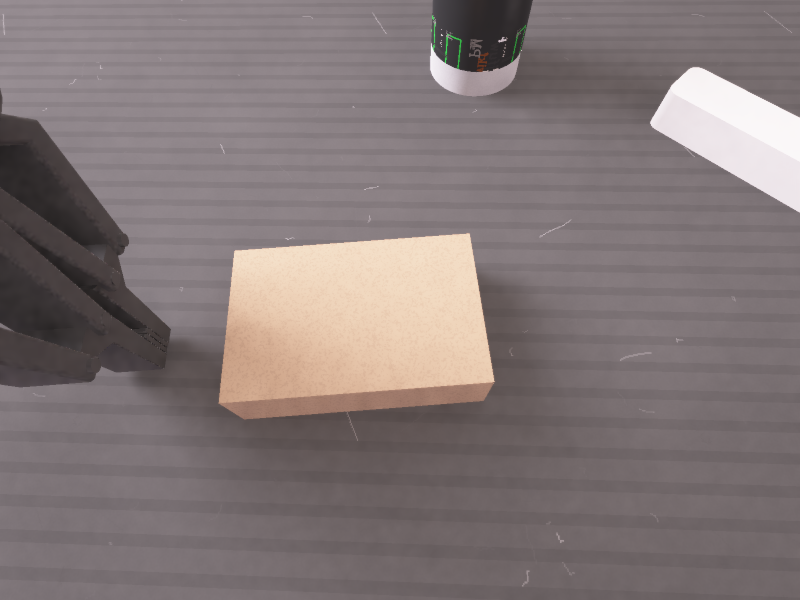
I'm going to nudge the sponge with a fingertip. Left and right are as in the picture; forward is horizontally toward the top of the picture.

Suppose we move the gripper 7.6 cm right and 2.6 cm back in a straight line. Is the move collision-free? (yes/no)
no
